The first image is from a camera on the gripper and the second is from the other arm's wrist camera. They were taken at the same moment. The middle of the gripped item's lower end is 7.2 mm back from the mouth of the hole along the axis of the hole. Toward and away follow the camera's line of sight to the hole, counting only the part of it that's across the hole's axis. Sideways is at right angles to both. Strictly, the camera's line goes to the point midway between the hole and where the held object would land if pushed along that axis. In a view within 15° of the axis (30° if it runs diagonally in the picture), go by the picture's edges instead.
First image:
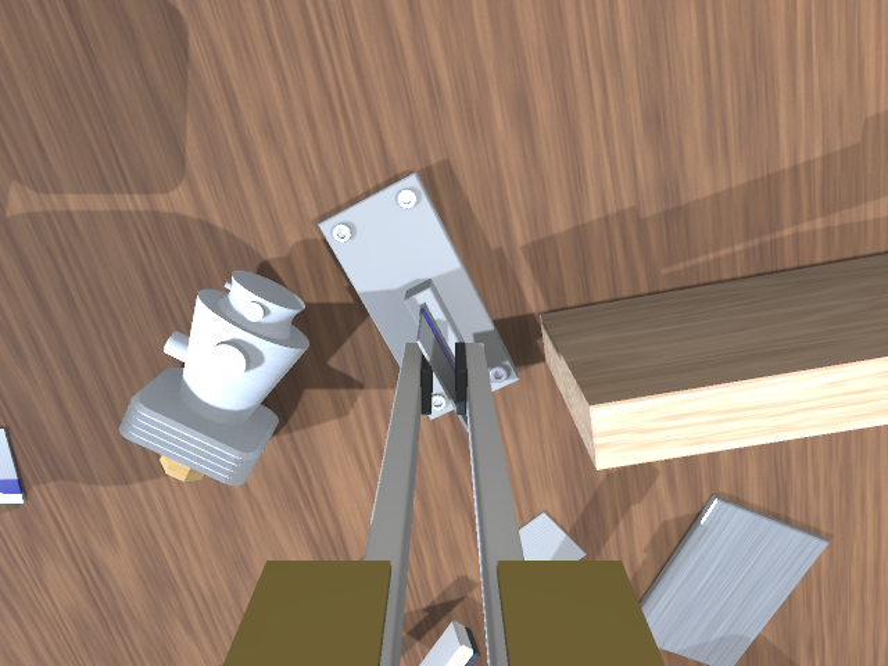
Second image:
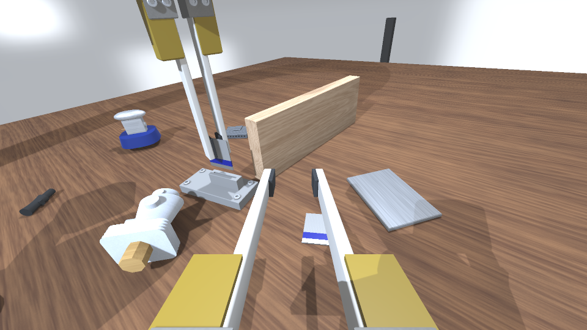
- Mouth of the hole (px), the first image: [443, 342]

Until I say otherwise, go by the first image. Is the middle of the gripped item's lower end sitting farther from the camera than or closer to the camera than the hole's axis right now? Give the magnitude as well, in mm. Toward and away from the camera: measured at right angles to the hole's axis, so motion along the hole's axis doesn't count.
2.4 mm closer
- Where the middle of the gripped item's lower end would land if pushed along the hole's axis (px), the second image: [224, 173]

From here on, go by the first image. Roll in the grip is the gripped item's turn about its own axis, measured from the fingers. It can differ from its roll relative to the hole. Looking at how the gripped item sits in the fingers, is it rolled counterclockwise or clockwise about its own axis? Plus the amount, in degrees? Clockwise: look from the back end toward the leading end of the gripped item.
27° counterclockwise
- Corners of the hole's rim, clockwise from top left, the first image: [419, 305], [425, 302], [465, 378], [460, 380]
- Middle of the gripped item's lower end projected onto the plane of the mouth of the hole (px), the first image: [443, 335]

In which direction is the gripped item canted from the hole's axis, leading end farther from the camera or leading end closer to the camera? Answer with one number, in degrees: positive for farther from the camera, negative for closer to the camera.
0
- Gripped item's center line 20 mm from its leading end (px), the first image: [443, 369]
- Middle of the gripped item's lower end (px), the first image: [443, 343]
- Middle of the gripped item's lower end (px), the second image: [222, 167]
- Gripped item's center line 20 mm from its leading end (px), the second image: [217, 149]
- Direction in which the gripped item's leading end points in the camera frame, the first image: [0.00, -0.32, 0.95]

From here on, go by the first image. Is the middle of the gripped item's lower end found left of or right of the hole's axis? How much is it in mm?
0.2 mm right
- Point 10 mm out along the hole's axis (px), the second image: [222, 166]
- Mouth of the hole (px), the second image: [224, 174]
